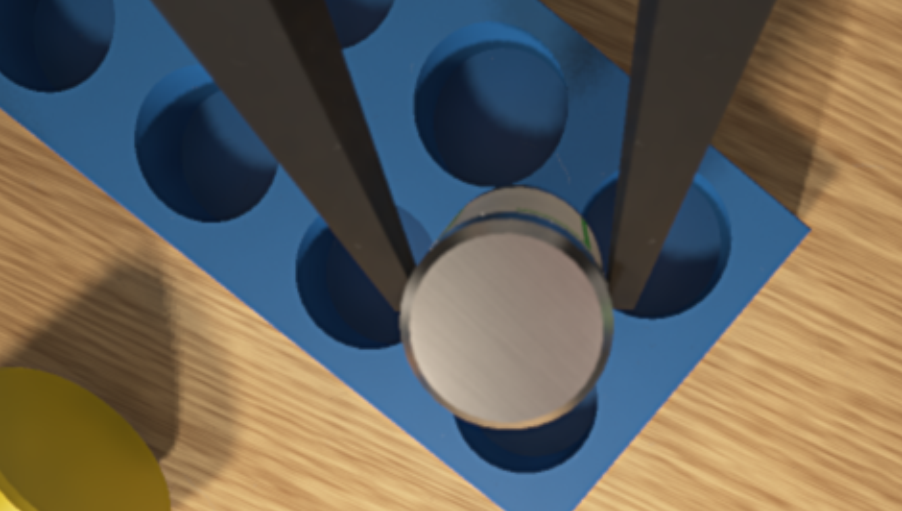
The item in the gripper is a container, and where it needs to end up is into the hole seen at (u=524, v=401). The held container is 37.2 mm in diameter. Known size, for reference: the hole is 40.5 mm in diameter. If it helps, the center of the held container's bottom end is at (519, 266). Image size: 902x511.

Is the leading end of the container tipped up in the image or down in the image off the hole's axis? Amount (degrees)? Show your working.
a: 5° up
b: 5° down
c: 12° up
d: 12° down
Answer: Leading end at (519, 266)
50 mm back along its center line: (508, 319)
If it were straight, that would be at (488, 260)
The difference has a component of 59.7 px down in the image
At about 5.7 px/mm, that's 59.7 / 5.7 = 10.5 mm
Its tail end leans asin(10.5 / 50) = 12° that way, so its leading end points up in the image
So: c
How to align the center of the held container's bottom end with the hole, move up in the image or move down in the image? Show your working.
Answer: Leading end at (519, 266), hole at (524, 401)
Gap along the axis ≈ 28.7 mm
Pushed straight in, it lands at (532, 268)
Its miss has a component of 133.1 px up in the image
Scale that way ≈ 3.73 px/mm
Offset = 133.1 / 3.73 = 35.7 mm
So: down
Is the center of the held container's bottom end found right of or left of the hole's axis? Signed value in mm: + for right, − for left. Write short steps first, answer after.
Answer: Leading end at (519, 266), hole at (524, 401)
Gap along the axis ≈ 28.7 mm
Pushed straight in, it lands at (532, 268)
Its miss has a component of 8.2 px right
Scale that way ≈ 3.67 px/mm
Offset = 8.2 / 3.67 = 2.2 mm
So: 2.2
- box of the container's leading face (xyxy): [449, 193, 590, 334]
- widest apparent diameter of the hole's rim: 147 px
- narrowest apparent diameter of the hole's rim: 144 px
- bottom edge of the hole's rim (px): (524, 473)
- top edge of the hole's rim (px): (524, 327)
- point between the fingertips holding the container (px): (514, 300)
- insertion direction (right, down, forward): [0.09, -0.19, 0.98]
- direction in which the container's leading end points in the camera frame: [0.02, -0.40, 0.92]
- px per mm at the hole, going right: 3.6
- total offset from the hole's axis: 35.8 mm
